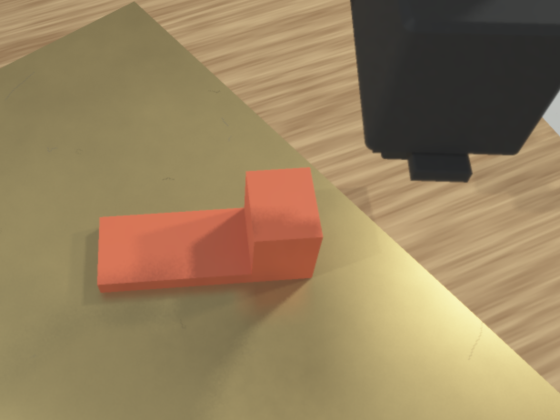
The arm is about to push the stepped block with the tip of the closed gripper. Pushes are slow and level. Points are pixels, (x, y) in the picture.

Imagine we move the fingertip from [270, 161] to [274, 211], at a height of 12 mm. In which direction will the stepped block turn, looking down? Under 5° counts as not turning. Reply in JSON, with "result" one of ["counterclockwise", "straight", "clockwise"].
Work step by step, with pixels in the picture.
In the picture, it goes mostly down.
The center of mass is at [241, 234].
The push's line passes right of the center of mass.
Pushing down, right of the center of mass, turns it clockwise.
Answer: {"result": "clockwise"}
